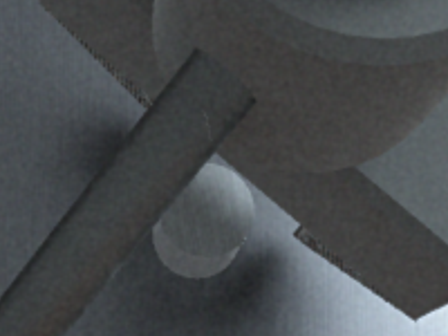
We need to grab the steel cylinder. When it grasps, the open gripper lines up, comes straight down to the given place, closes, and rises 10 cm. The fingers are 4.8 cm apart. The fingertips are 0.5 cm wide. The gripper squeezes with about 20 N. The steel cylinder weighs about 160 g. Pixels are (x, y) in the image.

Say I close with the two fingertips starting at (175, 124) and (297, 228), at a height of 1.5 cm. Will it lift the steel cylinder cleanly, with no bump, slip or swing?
No.
